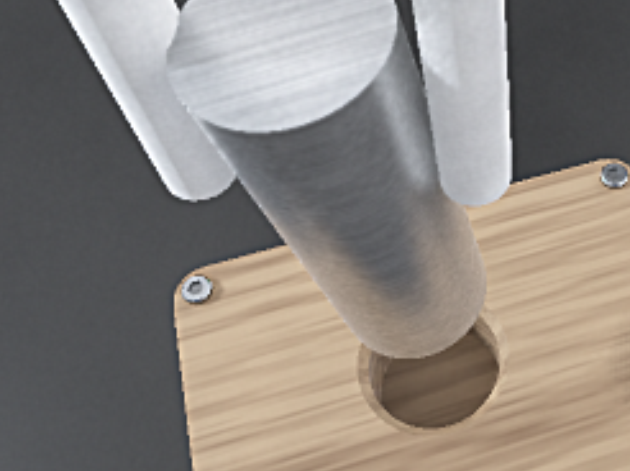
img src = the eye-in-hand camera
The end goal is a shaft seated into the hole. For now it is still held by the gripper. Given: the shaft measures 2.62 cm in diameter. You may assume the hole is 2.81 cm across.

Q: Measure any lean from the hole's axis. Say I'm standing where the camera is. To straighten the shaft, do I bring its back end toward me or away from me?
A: Toward

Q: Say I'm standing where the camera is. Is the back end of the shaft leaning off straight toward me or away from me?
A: Away

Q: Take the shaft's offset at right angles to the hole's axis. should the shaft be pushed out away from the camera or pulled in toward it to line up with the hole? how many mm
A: pulled in toward the camera, 0.9 mm

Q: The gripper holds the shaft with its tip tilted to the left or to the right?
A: The tip is tilted to the right.

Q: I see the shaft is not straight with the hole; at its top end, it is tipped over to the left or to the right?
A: It is tipped to the left.
